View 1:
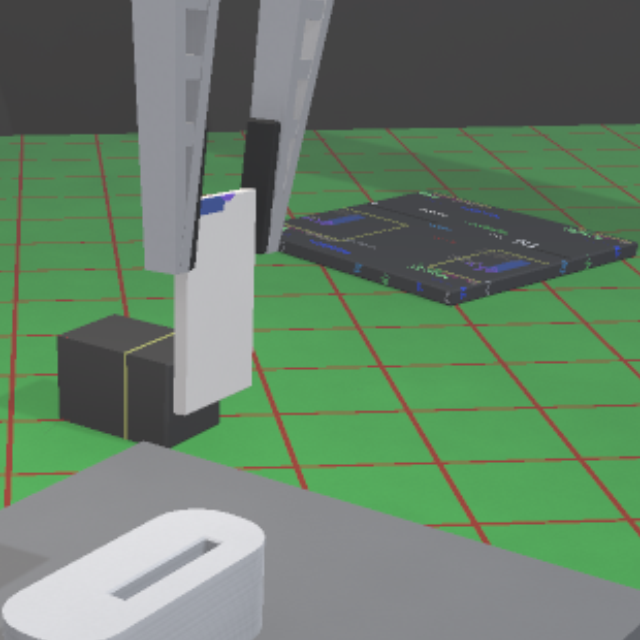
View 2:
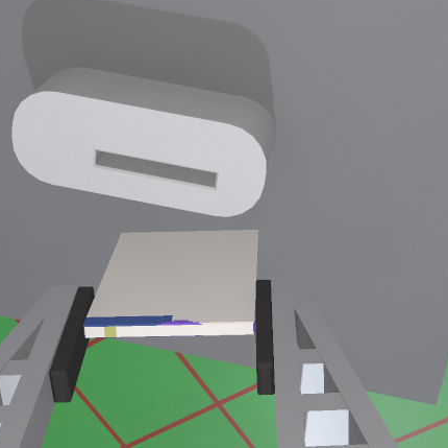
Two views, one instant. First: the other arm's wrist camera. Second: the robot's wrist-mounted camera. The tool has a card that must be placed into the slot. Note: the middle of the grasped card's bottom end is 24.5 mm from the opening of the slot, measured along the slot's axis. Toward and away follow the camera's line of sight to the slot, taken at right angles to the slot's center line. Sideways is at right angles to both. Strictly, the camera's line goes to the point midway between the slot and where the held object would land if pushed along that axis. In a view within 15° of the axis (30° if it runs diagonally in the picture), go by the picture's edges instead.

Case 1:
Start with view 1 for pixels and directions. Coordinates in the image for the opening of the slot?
[166, 566]
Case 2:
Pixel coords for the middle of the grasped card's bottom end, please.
[214, 400]
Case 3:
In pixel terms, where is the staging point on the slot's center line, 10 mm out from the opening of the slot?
[166, 509]
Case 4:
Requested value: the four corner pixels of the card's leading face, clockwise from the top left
[173, 414], [240, 385], [251, 386], [185, 415]
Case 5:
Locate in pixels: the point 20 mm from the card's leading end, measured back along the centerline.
[216, 273]
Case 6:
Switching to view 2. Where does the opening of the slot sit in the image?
[154, 169]
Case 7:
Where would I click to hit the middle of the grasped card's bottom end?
[190, 236]
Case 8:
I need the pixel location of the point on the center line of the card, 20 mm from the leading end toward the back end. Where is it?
[178, 290]
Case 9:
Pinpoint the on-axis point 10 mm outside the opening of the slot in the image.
[141, 190]
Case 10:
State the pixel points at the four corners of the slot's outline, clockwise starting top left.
[95, 151], [216, 174], [214, 188], [94, 165]
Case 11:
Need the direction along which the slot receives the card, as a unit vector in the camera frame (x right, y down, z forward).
[0.13, -0.39, 0.91]
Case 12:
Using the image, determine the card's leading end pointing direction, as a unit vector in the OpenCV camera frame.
[0.01, -0.33, 0.94]
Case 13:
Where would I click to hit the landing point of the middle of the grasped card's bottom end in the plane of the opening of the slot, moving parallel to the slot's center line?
[216, 179]
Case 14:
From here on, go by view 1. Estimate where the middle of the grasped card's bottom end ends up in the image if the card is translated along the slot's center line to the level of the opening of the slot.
[211, 538]
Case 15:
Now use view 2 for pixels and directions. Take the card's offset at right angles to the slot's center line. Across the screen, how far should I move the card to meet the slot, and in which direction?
11.9 mm to the left
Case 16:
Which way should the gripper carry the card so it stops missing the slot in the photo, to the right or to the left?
It should carry it to the left.
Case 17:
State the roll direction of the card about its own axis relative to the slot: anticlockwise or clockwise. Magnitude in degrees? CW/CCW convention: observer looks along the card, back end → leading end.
10° anticlockwise
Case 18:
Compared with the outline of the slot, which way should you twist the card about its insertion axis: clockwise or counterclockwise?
Twist it clockwise.
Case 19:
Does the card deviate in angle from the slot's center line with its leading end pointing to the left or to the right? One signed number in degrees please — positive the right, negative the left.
-4
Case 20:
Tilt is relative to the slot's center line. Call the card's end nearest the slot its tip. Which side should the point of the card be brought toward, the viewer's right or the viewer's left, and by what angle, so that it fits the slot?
The viewer's right, 4°
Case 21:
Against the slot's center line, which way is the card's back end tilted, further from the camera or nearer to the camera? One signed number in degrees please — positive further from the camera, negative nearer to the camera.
-7
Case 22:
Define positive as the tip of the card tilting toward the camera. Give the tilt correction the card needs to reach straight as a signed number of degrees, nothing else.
7
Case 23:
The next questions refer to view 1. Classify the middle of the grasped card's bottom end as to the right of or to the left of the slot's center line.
Right
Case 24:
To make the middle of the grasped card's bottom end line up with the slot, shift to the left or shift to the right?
Left
